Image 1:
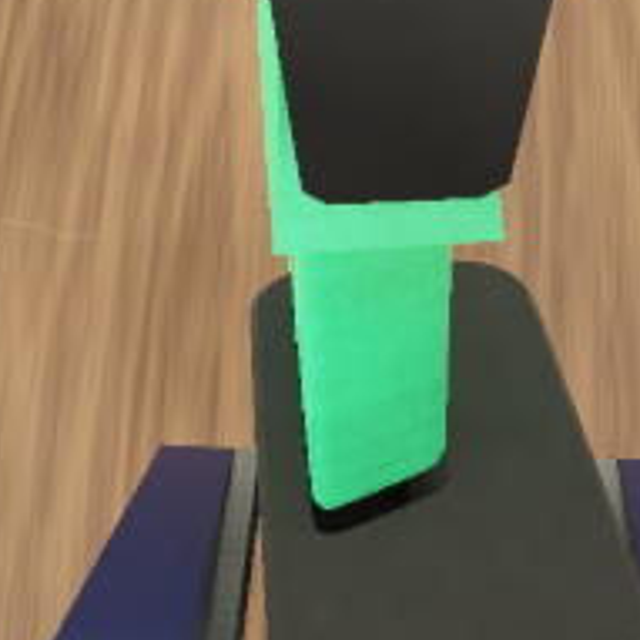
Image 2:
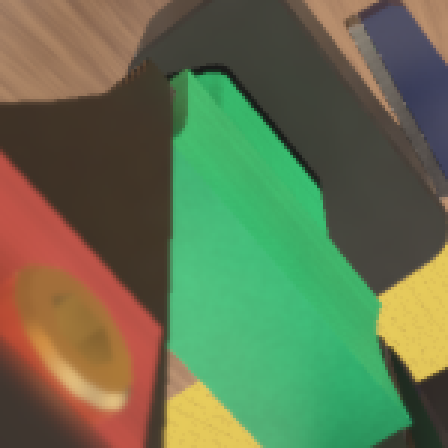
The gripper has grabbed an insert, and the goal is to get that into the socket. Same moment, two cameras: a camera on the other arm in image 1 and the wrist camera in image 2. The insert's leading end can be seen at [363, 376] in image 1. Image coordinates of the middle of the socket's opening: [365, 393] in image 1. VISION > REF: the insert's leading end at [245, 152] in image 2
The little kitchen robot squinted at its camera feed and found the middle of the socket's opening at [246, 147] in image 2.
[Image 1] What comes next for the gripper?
It's lined up and straight, so guide it straight in.
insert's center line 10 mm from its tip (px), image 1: [361, 266]
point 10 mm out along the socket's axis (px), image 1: [365, 285]
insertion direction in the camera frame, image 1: [-0.02, 0.89, 0.45]
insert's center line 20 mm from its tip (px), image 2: [243, 214]
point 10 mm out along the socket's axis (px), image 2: [246, 174]
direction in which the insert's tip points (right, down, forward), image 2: [0.01, -0.37, 0.93]
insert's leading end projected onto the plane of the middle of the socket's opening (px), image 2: [245, 148]
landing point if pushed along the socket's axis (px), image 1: [363, 393]
